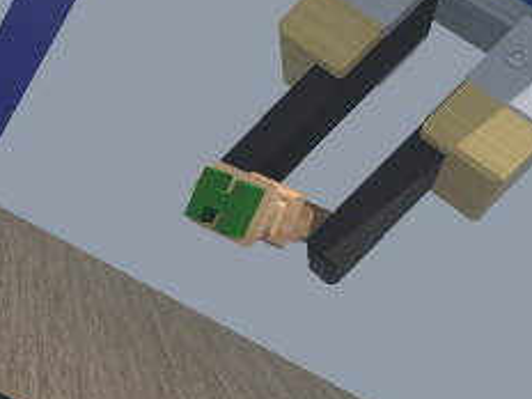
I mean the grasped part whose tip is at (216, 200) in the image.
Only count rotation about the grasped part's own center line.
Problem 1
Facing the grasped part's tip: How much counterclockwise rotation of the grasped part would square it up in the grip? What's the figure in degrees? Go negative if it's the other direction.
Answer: -15
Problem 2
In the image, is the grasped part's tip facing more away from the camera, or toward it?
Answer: Toward
